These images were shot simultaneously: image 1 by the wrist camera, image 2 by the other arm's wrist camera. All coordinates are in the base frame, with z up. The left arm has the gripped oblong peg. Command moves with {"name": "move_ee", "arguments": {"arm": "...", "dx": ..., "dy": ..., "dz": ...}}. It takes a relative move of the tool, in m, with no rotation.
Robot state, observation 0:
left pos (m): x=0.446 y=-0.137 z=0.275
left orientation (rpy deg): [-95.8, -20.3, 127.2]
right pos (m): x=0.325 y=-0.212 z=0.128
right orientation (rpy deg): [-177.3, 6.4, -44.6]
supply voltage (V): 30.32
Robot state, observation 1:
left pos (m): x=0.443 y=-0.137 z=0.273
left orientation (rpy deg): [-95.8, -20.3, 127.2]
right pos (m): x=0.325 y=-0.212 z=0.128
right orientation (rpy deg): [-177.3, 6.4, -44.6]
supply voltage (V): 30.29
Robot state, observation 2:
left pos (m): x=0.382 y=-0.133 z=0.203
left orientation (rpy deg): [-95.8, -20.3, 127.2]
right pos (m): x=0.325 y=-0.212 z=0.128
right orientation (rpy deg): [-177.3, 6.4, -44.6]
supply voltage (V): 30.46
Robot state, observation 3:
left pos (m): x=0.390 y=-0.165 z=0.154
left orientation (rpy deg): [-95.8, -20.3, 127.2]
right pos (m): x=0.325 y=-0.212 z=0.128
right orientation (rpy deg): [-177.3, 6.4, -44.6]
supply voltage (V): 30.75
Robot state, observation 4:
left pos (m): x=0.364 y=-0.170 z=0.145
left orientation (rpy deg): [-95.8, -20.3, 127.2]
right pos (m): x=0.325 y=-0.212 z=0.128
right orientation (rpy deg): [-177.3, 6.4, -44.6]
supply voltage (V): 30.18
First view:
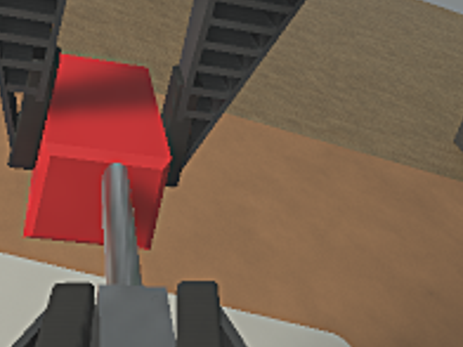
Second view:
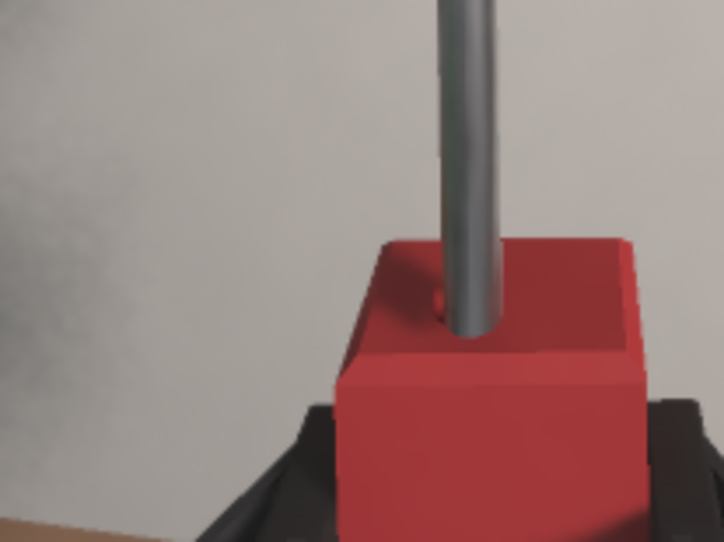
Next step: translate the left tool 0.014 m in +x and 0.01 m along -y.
{"name": "move_ee", "arguments": {"arm": "left", "dx": 0.014, "dy": -0.010, "dz": 0.000}}

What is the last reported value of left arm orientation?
[-95.8, -20.3, 127.2]
